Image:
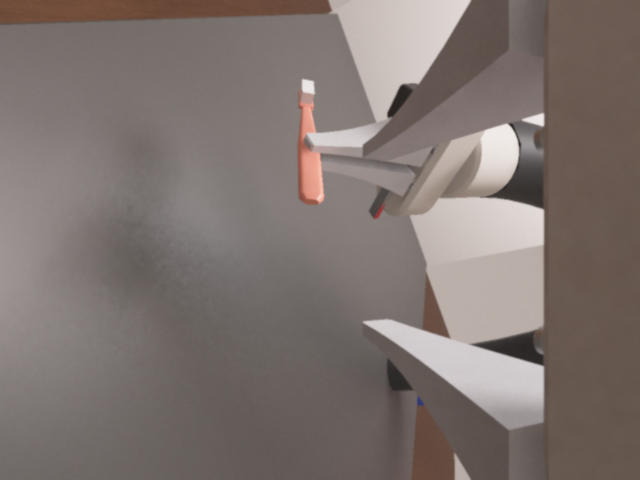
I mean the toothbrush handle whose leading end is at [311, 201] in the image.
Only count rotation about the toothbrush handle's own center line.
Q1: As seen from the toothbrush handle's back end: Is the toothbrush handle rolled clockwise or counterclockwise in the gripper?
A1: clockwise
